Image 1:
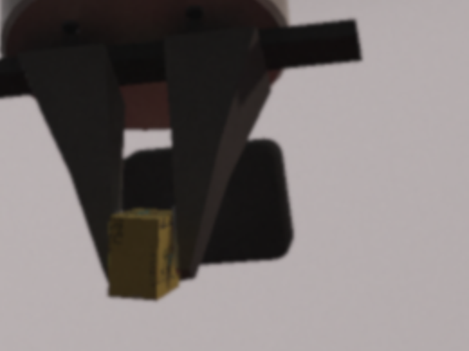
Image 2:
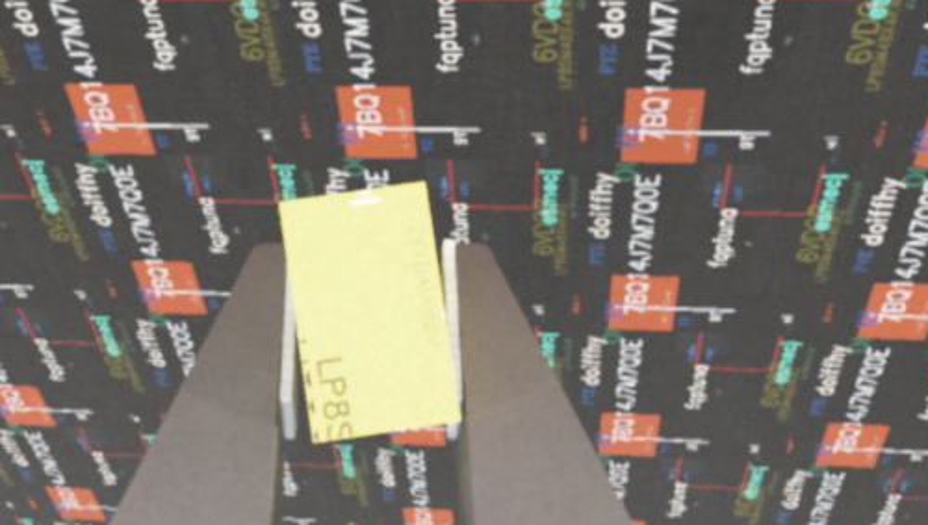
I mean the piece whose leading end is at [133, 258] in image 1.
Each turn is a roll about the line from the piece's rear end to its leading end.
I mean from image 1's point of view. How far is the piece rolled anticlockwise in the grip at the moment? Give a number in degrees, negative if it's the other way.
-8
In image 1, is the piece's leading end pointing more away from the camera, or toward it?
Toward
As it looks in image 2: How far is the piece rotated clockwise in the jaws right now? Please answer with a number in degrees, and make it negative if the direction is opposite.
-8
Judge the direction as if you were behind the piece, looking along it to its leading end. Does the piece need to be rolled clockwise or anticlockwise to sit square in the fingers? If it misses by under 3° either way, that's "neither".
Clockwise
